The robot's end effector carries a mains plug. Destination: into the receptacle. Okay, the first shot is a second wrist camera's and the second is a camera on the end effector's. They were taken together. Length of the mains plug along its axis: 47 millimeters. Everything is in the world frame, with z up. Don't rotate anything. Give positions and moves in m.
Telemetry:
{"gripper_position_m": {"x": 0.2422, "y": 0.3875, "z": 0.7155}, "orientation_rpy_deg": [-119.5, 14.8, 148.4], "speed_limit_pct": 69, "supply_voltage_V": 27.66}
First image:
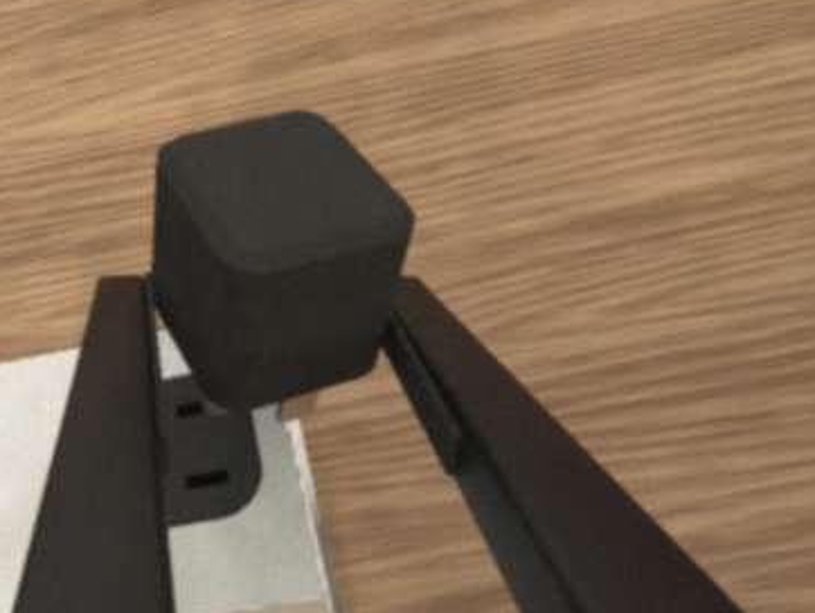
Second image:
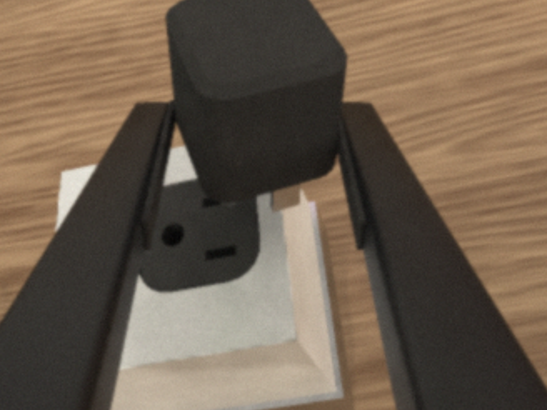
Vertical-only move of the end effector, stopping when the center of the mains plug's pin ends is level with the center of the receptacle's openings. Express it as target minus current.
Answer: {"x": 0.0000, "y": 0.0000, "z": -0.0034}

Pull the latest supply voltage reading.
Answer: 27.66 V
